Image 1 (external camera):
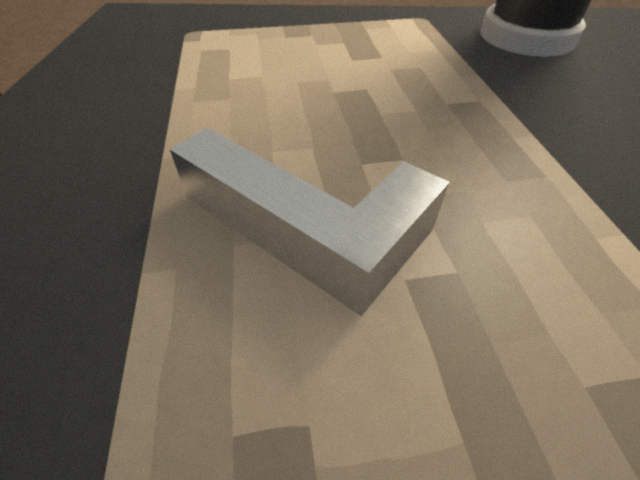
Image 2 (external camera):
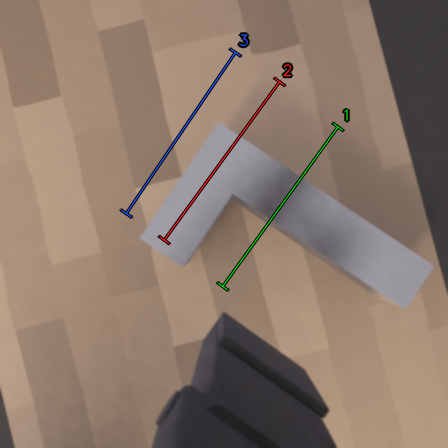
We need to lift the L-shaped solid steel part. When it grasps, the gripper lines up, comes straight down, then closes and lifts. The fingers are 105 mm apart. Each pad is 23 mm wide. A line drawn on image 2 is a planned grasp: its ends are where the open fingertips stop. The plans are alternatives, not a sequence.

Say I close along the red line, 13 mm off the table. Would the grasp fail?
Yes

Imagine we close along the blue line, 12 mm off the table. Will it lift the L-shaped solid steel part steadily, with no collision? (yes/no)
no
